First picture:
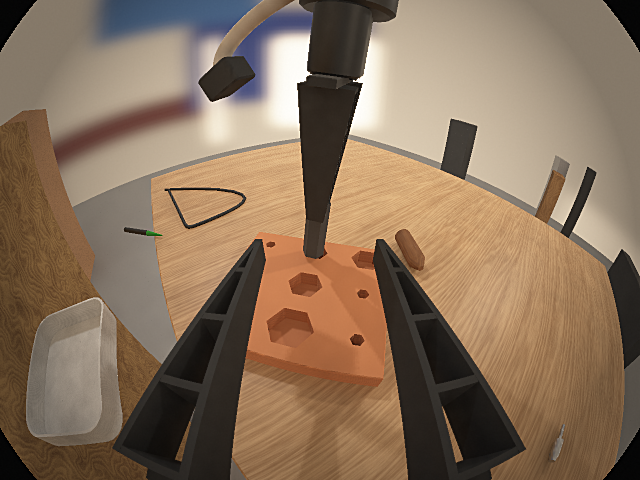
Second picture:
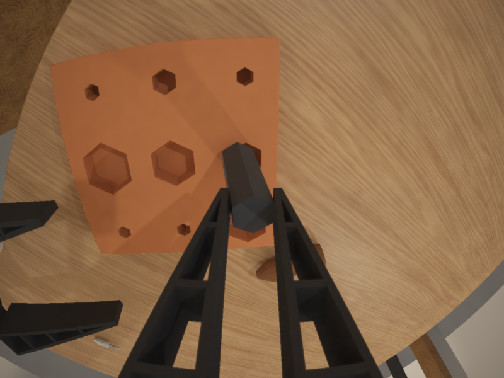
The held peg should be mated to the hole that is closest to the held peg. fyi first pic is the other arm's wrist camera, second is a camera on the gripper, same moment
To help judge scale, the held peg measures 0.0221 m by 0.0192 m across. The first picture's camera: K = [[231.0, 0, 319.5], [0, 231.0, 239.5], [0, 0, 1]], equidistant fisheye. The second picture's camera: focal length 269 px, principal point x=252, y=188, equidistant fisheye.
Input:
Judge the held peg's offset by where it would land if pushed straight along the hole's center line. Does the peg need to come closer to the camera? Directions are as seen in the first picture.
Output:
No.
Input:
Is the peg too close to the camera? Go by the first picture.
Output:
Yes.
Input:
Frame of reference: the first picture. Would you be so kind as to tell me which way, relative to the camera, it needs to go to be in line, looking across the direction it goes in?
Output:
Away from the camera
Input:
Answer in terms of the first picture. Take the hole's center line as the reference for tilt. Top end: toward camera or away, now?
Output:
away
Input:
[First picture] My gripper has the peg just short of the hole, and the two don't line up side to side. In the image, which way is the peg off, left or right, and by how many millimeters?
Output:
Left, 4.2 mm
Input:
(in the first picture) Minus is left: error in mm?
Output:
-4.2 mm
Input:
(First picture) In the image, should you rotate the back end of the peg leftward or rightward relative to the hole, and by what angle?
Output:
Leftward, 4.9°
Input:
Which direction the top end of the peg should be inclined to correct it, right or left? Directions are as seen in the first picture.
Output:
It should be inclined to the left.
